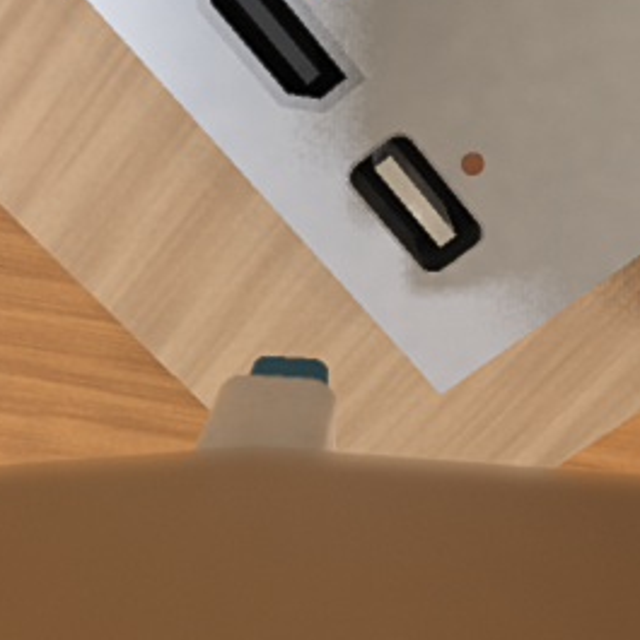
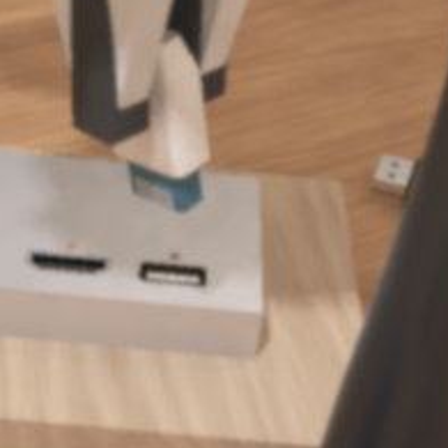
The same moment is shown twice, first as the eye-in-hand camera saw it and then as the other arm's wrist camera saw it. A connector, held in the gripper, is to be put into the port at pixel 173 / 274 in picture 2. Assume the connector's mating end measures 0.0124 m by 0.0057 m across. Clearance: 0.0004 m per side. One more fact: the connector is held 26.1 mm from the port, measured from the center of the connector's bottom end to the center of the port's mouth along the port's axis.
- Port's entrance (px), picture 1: (416, 205)
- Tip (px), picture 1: (289, 431)
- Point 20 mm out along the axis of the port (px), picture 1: (450, 306)
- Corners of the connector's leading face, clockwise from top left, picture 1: (253, 353), (329, 358), (324, 505), (251, 499)
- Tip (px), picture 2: (167, 195)
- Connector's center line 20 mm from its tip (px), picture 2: (152, 91)
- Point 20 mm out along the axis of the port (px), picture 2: (182, 185)
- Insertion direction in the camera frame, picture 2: [-0.12, 0.82, 0.56]
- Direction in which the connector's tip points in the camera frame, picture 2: [0.08, 0.79, 0.61]
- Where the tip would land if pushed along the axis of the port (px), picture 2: (155, 317)
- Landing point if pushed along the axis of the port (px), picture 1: (273, 282)

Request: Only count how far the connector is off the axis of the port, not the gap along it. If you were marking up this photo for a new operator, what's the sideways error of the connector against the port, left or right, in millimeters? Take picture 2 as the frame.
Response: Left, 2 mm

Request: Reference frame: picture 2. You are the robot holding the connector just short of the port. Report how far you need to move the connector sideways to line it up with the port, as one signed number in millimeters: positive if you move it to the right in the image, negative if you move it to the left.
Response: +2 mm

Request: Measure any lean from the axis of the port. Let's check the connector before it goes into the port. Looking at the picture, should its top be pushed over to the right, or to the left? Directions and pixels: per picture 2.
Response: Right

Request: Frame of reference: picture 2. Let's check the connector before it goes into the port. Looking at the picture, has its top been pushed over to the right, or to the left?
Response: Left

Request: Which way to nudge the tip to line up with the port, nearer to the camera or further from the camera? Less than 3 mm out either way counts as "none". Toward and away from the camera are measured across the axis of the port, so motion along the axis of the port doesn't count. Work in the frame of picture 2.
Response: Further

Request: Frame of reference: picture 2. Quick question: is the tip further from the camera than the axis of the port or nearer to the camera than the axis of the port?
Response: Nearer

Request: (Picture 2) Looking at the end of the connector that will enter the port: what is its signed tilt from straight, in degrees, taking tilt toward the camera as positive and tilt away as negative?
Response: -3°

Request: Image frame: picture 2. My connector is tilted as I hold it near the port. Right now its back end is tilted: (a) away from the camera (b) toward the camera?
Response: b

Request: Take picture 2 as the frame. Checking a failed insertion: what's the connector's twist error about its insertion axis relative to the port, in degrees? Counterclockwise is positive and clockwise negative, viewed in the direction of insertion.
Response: -40°

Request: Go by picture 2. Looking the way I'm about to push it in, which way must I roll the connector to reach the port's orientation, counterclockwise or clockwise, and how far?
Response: Counterclockwise, 40°.

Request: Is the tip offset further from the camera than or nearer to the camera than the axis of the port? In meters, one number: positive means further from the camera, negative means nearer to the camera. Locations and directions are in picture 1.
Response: 0.004

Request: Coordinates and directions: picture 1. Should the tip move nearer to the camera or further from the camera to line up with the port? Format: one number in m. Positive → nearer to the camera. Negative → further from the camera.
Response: 0.004
